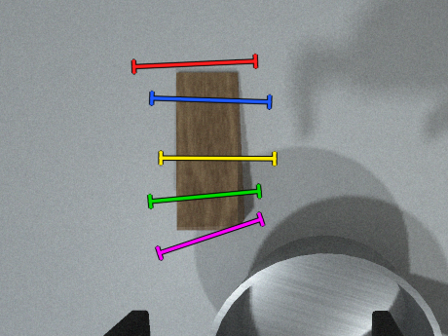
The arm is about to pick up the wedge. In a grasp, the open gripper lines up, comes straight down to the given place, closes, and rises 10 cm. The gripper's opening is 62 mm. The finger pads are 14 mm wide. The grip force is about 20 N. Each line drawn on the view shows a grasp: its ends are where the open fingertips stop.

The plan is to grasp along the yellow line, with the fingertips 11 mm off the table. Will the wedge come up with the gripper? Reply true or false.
true
